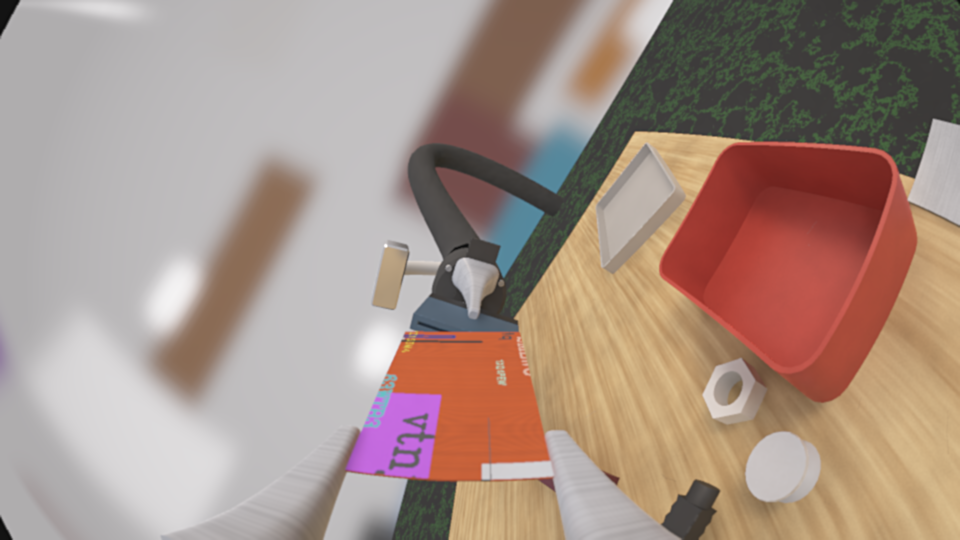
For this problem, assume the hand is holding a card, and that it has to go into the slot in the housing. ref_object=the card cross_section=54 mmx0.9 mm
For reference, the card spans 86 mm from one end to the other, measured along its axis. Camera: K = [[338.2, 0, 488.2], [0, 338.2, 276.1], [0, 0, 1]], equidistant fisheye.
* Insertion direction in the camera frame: [0.06, -0.21, 0.98]
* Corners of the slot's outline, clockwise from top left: (419,322), (510,351), (508,354), (418,325)
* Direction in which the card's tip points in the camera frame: [-0.02, -0.29, 0.96]

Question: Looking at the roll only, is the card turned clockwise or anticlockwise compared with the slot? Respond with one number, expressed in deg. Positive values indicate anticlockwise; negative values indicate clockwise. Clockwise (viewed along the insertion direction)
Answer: 17

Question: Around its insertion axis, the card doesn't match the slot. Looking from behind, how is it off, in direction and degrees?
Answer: Counter-clockwise by 17°
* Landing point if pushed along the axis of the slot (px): (469,312)
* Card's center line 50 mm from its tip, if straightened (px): (441,387)

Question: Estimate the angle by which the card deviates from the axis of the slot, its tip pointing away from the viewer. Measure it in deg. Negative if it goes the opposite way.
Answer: -3
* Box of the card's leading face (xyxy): [408, 331, 516, 333]
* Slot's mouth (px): (463,338)
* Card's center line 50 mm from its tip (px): (454,397)
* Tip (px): (462,332)

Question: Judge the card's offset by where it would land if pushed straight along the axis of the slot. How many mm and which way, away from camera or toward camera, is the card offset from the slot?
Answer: 15.8 mm toward the camera.

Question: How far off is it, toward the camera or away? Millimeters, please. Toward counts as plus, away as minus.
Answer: +15.8 mm

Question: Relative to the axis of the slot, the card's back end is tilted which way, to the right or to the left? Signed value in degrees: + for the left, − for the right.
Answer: -6

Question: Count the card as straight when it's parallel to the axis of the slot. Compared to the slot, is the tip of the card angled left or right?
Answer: Left.
